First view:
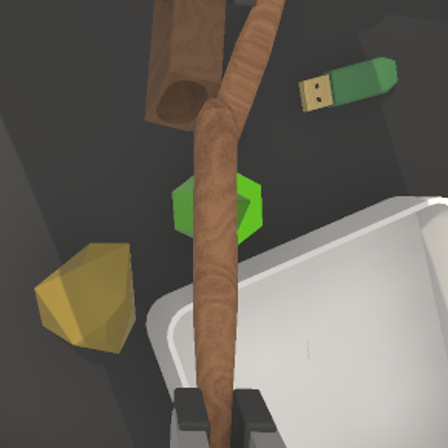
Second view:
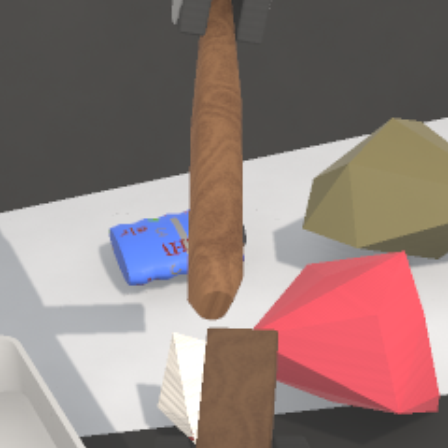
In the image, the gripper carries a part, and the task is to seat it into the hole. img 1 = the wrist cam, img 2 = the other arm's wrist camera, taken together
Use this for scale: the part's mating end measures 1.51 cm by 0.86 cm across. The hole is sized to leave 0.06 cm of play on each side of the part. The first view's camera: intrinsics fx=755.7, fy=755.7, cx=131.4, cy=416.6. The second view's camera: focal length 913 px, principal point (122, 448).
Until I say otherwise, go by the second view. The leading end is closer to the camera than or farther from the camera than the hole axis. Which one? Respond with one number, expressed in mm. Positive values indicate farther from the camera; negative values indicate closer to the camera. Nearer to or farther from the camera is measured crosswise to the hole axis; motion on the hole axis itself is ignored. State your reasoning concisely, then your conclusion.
The second view: leading end at (214, 306), hole at (243, 353)
The first view: leading end at (214, 109), hole at (181, 103)
Let g be the gap along the axis, d the offset away from the second view's camera, and s the offset to the right in the second view
s ≈ -5.9 mm
In the second view it looks 8.1 mm out along the axis: 0.89 g - 0.46 d - 0.01 s = 8.1
In the first view it looks 0.9 mm out along the axis: 0.81 g + 0.57 d - 0.13 s = 0.9
Solving: g = 5.3 mm, d = -7.3 mm
Final answer: -7.3
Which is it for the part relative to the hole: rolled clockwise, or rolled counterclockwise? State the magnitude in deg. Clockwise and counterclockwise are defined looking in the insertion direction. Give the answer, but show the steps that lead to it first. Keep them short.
Across its leading end, its midline runs from (200, 304) to (228, 307)
Matched to the hole, that would run from (199, 306) to (229, 305)
So it's rolled about 15° counterclockwise
Final answer: Counterclockwise, 15°
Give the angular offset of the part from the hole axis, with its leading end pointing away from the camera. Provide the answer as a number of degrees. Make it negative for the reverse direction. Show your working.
Leading end at (214, 306)
50 mm back along its center line: (215, 98)
If it were straight, that would be at (235, 85)
The difference has a component of 13.1 px farther from the camera
At about 3.64 px/mm, that's 13.1 / 3.64 = 3.6 mm
Its tail end leans asin(3.6 / 50) = 4° that way, so its leading end points closer to the camera
Final answer: -4
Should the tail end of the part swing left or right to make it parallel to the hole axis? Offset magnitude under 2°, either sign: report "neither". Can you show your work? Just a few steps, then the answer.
Leading end at (214, 306)
50 mm back along its center line: (215, 98)
If it were straight, that would be at (235, 85)
The difference has a component of 19.4 px left
At about 5.03 px/mm, that's 19.4 / 5.03 = 3.9 mm
Its tail end leans asin(3.9 / 50) = 4° that way, so its leading end points right
Final answer: Right
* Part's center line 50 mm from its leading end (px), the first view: (214, 333)
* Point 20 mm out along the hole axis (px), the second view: (251, 260)
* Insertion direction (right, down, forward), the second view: [-0.12, 0.93, -0.35]
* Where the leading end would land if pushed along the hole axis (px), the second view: (212, 332)
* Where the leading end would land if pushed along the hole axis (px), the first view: (216, 88)
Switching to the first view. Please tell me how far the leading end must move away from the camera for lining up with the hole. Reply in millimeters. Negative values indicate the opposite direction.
5.6
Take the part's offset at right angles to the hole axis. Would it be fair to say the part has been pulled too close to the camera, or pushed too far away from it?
pulled
